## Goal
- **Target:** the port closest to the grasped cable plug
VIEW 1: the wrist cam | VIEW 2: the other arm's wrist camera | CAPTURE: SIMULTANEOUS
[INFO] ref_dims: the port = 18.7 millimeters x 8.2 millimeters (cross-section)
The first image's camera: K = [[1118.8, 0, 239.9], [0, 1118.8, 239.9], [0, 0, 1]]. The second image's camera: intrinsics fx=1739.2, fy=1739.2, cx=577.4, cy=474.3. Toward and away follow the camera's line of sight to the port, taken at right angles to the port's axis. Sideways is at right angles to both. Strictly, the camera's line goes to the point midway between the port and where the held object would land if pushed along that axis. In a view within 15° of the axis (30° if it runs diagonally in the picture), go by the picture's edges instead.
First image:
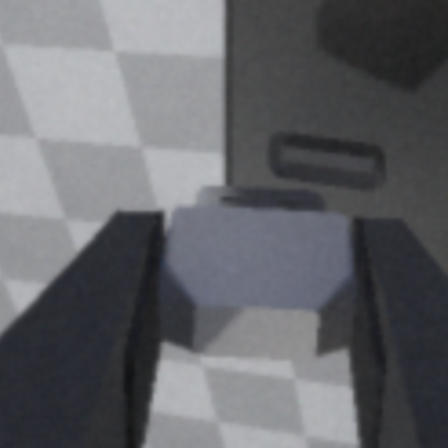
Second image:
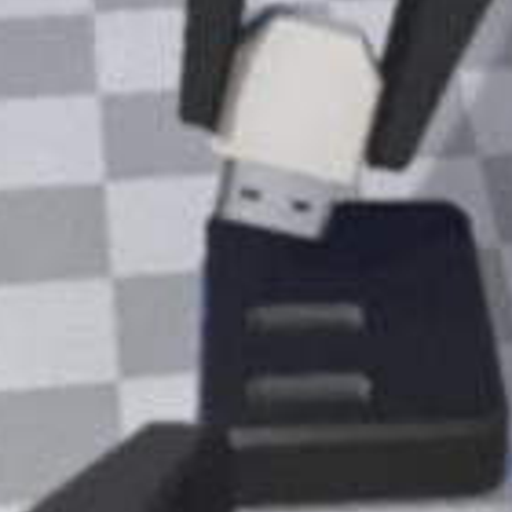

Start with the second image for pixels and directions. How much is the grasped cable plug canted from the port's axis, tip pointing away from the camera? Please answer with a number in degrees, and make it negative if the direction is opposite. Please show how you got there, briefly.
If it were straight, the grasped cable plug would be seen about 60° from end-on
It's seen about 66° from end-on
Its rear end leans 66 - 60 = 6° farther from the camera, so its tip points closer to the camera
=> -6

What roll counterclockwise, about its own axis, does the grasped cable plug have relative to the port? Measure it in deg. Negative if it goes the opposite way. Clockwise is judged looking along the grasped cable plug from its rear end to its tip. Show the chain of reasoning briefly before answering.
Across its tip, its midline runs from (211, 205) to (324, 231)
Matched to the port, that would run from (211, 205) to (324, 230)
So it's rolled about 1° clockwise
=> -1

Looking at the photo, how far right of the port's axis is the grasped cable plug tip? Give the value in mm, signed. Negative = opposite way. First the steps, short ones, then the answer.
Tip at (268, 218), port at (305, 318)
Gap along the axis ≈ 19.4 mm
Pushed straight in, it lands at (274, 318)
Its miss has a component of 31.0 px left
Scale that way ≈ 5.99 px/mm
Offset = 31.0 / 5.99 = 5.2 mm
=> -5.2

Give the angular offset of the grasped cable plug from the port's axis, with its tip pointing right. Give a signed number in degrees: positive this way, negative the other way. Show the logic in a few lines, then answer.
Tip at (268, 218)
30 mm back along its center line: (312, 44)
If it were straight, that would be at (259, 44)
The difference has a component of 52.7 px right
At about 6.64 px/mm, that's 52.7 / 6.64 = 7.9 mm
Its rear end leans asin(7.9 / 30) = 15° that way, so its tip points left
=> -15
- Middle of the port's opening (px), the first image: (326, 161)
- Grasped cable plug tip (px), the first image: (259, 212)
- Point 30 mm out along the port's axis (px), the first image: (274, 257)
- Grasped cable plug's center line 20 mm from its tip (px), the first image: (257, 277)
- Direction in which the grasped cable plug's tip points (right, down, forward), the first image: [0.03, -0.43, 0.90]
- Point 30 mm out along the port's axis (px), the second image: (298, 159)
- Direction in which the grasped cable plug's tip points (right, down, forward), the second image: [-0.31, 0.82, 0.49]
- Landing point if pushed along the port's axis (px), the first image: (294, 155)

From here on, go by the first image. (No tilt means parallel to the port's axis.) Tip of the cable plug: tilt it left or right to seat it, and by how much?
Right by 12°

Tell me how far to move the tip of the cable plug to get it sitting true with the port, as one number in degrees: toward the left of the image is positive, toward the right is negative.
-12°

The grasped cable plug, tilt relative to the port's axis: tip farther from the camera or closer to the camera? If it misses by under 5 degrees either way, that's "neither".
Farther

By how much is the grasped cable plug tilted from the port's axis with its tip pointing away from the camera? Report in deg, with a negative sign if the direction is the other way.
11
